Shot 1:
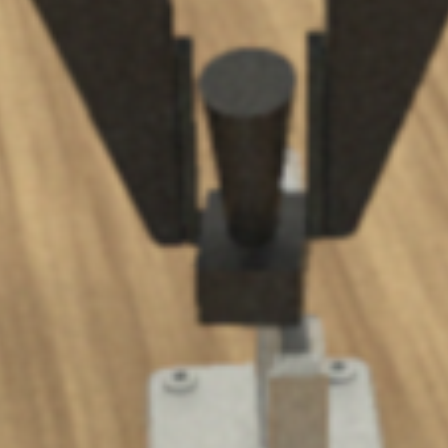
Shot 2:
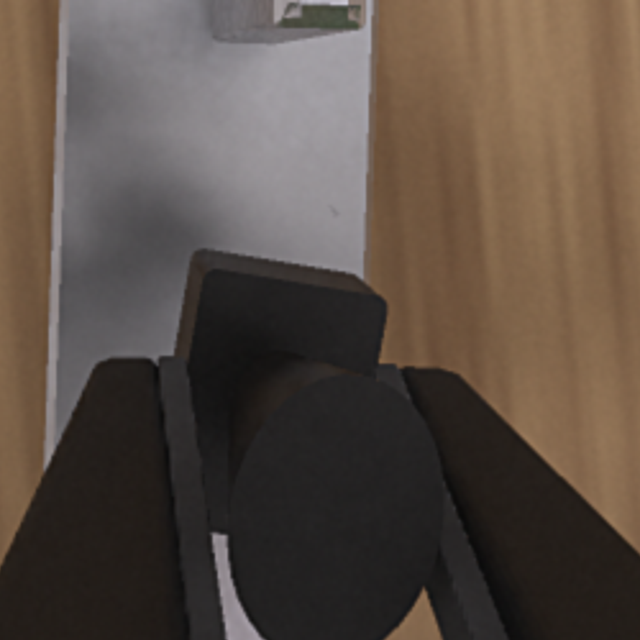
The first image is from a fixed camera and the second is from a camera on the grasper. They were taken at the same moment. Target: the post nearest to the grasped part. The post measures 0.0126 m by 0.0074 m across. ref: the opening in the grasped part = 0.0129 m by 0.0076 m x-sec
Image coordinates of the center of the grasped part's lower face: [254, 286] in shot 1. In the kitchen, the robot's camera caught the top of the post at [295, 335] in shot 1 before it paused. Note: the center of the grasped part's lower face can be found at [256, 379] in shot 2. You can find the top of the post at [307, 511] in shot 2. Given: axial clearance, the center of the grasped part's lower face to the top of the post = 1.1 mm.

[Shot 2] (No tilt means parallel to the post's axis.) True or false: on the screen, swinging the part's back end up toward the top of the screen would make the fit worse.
False
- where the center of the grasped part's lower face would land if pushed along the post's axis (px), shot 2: [254, 376]
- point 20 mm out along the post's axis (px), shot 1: [291, 199]
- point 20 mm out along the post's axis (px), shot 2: [363, 602]
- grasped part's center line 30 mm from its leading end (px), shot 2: [332, 513]
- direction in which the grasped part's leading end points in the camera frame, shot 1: [-0.04, 0.81, 0.58]

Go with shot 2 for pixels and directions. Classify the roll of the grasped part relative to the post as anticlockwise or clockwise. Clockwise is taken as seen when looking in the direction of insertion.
clockwise
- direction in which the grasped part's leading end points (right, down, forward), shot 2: [-0.04, -0.05, 1.00]
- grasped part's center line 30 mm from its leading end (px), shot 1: [247, 87]
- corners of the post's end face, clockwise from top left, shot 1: [269, 313], [314, 310], [321, 358], [274, 360]

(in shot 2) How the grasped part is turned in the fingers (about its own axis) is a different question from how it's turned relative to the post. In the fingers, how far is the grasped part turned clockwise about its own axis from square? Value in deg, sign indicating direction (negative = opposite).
7.4

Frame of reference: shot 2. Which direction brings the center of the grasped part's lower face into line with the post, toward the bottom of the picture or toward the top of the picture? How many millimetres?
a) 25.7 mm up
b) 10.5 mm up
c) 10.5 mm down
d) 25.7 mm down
c
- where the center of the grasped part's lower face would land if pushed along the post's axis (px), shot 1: [254, 293]
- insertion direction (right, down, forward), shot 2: [-0.04, 0.00, 1.00]

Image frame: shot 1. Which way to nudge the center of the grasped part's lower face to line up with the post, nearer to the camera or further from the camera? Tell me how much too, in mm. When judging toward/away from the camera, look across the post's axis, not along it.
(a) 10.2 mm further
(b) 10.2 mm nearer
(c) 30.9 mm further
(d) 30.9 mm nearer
b

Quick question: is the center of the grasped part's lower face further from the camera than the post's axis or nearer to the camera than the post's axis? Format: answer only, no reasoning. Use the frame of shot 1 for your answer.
further
